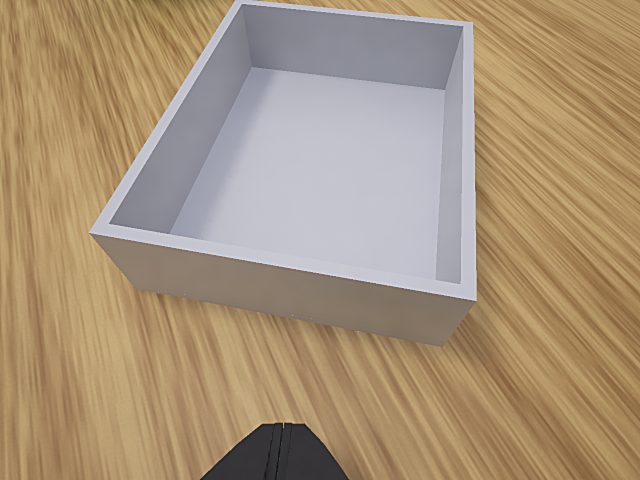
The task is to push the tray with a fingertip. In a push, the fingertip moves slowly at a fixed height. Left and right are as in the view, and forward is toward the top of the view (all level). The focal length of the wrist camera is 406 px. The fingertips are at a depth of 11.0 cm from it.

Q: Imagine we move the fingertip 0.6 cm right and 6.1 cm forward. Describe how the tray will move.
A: It slides along with almost no turn.

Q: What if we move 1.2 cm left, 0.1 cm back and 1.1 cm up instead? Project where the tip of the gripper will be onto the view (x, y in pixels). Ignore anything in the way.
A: (230, 446)

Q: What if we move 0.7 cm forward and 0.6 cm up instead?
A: (283, 413)
